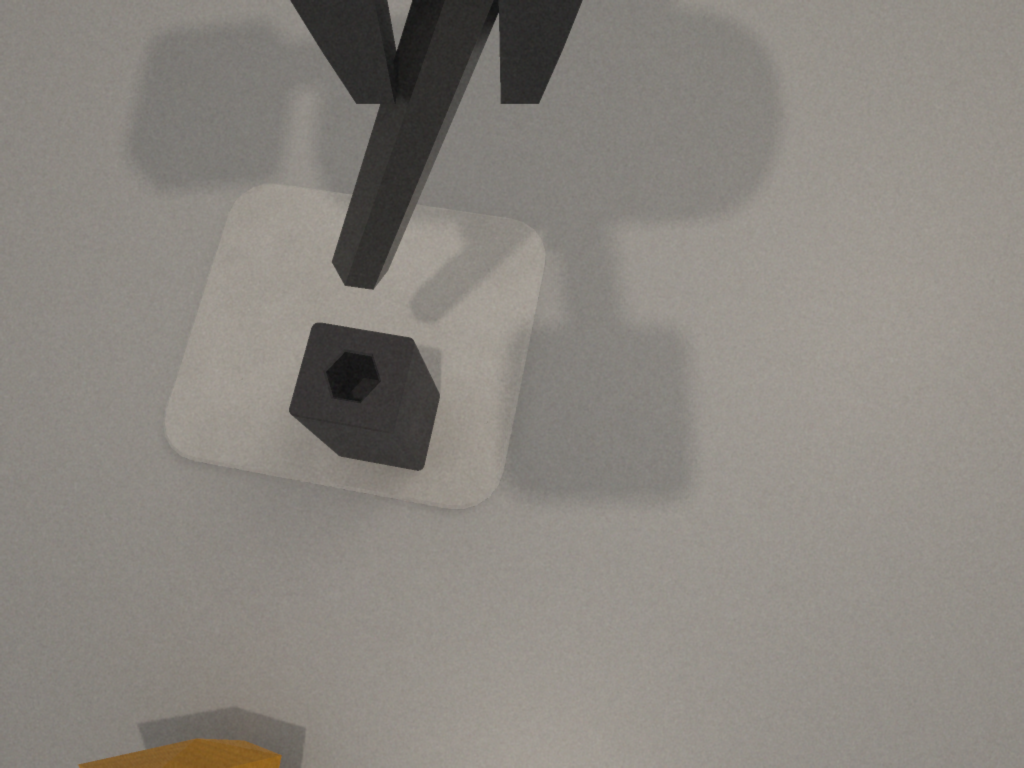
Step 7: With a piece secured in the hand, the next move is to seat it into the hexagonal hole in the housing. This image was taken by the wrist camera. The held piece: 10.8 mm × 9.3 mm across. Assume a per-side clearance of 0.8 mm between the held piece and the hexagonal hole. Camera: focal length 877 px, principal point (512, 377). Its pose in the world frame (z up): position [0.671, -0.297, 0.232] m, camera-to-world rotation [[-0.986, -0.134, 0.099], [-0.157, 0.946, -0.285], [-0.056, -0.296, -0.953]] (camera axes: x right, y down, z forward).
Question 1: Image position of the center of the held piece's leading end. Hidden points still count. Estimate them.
(359, 267)
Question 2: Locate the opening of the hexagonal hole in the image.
(351, 375)
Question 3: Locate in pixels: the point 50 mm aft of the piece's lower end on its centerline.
(423, 94)
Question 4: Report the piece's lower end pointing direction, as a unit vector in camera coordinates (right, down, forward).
[-0.33, 0.38, 0.86]
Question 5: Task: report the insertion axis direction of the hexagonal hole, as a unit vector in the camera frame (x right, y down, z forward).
[0.06, 0.30, 0.95]
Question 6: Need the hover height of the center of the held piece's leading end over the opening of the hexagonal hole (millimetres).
35 mm
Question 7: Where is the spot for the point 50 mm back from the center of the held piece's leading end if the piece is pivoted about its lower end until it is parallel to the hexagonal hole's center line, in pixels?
(277, 114)
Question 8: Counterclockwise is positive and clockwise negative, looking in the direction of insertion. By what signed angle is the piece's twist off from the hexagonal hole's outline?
+12°
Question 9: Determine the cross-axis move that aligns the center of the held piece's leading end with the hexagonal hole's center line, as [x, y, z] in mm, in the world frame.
[7.4, 11.7, 0.0]
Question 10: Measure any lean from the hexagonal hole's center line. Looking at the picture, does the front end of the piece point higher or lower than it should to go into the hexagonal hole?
lower
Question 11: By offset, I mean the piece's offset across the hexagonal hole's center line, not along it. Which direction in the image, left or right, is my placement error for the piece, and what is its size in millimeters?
Right, 9 mm
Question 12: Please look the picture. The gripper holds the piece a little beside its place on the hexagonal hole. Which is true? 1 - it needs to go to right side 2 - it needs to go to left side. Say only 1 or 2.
2
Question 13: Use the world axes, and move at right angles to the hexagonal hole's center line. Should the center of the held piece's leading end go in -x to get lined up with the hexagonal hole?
no
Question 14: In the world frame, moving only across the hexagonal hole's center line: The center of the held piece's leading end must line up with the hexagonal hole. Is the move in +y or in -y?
+y
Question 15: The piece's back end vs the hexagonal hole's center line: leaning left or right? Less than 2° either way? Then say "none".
right
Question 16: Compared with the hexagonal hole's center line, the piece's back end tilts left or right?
right
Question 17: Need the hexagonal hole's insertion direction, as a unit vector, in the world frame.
[0.00, 0.00, -1.00]
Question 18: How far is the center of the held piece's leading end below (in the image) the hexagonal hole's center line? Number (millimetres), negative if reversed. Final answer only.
-10
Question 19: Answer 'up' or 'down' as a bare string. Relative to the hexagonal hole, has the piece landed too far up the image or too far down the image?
up
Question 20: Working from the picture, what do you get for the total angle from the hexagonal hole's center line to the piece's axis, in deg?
23°
